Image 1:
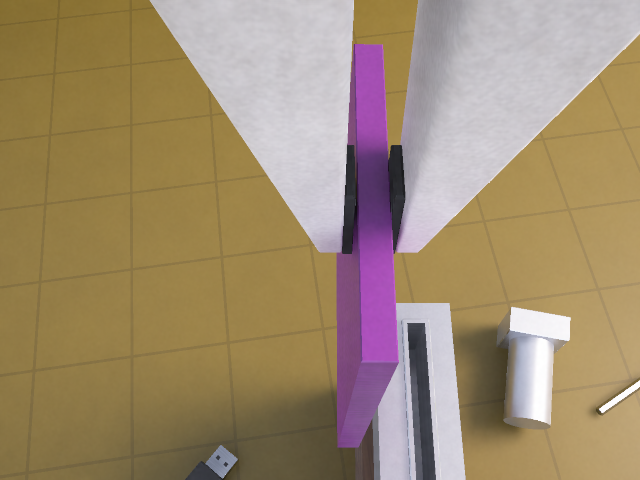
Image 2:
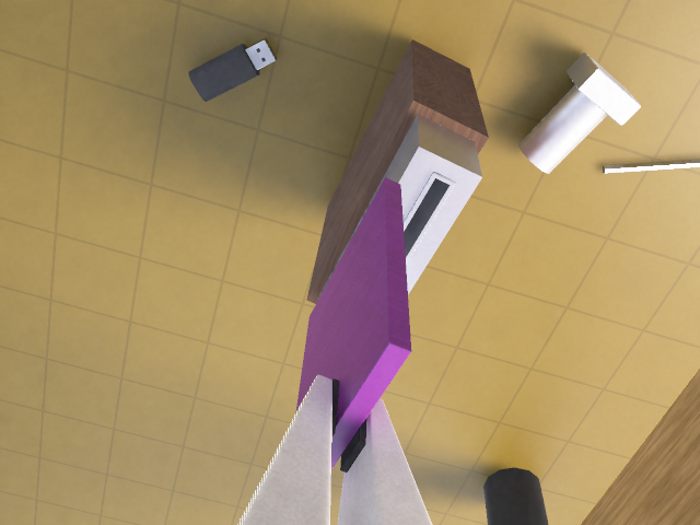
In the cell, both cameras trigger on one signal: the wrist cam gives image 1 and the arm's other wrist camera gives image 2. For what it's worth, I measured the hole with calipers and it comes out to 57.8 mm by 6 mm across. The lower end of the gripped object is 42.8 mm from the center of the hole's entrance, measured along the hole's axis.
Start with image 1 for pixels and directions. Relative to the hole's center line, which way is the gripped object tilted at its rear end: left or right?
right
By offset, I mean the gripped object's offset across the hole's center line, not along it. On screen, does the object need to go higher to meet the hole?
No
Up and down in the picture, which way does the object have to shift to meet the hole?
Down
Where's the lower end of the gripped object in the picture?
[346, 335]
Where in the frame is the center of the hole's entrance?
[421, 409]
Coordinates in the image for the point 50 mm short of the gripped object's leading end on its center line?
[360, 254]
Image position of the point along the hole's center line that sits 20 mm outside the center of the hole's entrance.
[429, 394]
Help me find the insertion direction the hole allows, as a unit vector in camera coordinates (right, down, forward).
[0.01, 0.45, 0.89]
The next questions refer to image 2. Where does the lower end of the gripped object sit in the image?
[352, 254]
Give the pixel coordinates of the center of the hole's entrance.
[405, 243]
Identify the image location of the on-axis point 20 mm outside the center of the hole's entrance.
[405, 271]
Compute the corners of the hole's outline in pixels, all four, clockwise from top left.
[435, 178], [450, 185], [379, 301], [366, 295]
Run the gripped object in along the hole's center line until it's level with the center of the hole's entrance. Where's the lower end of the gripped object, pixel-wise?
[360, 194]
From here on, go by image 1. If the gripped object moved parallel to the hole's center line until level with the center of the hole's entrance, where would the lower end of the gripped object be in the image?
[345, 376]
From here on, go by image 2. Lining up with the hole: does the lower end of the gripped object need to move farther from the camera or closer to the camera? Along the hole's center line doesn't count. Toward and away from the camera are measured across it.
farther
